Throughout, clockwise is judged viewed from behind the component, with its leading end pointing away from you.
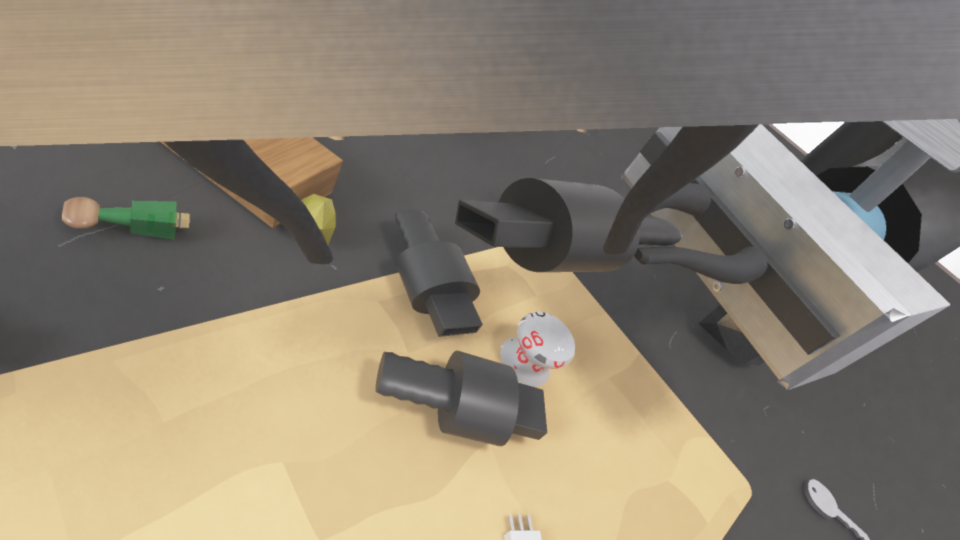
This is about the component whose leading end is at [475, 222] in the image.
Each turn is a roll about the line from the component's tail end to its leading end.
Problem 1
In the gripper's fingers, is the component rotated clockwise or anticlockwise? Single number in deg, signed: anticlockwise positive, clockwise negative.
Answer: -30
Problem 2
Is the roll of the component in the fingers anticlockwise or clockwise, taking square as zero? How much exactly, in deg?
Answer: 30 degrees clockwise
